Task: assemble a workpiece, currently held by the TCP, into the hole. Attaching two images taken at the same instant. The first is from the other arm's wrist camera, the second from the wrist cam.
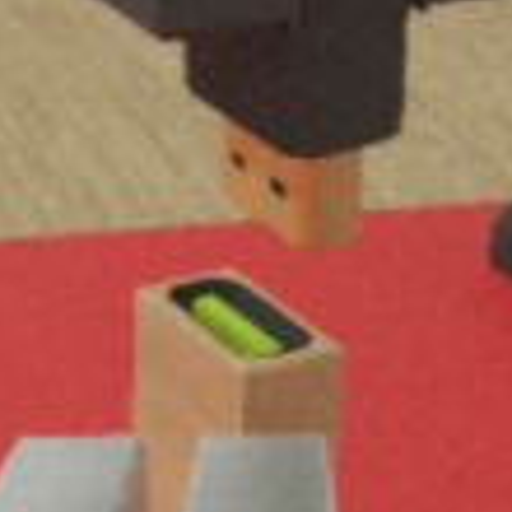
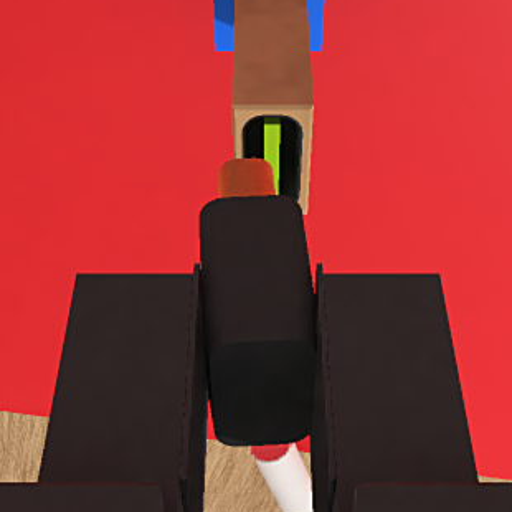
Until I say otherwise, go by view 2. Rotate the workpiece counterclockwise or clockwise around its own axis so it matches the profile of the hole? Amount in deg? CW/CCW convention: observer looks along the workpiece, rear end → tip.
0°

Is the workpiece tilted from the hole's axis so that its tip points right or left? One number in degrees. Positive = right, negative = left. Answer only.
-4

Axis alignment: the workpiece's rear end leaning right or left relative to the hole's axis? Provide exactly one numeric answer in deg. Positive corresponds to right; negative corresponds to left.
4

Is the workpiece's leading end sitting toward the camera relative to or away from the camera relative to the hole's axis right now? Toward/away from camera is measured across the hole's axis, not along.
Toward

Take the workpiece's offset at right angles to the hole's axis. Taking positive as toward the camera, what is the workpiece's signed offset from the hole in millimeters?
+2 mm
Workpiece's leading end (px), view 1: (289, 212)
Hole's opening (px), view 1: (238, 316)
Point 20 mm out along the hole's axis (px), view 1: (249, 106)
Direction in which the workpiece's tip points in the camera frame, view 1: [-0.03, 0.82, 0.57]
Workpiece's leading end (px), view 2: (246, 204)
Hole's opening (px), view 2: (271, 165)
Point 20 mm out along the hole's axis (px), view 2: (273, 270)
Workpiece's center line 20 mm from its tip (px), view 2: (256, 321)
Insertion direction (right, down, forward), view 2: [0.00, -0.78, 0.63]
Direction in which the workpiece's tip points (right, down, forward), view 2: [-0.07, -0.77, 0.64]
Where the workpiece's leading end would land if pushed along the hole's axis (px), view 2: (246, 152)
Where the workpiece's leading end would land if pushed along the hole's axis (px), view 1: (282, 318)
